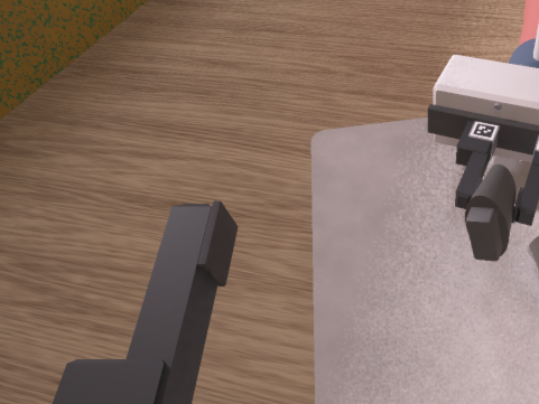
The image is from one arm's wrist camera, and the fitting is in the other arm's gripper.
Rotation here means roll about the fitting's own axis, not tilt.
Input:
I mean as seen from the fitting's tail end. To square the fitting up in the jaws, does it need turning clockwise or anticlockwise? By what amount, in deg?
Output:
15° anticlockwise

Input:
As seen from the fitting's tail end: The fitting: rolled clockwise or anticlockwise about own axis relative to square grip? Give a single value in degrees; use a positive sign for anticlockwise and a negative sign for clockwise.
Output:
-15

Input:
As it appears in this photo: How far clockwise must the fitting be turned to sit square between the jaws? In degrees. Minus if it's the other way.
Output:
15

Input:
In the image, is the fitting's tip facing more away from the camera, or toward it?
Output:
Toward

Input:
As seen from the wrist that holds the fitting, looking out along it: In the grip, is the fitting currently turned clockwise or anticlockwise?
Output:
Clockwise
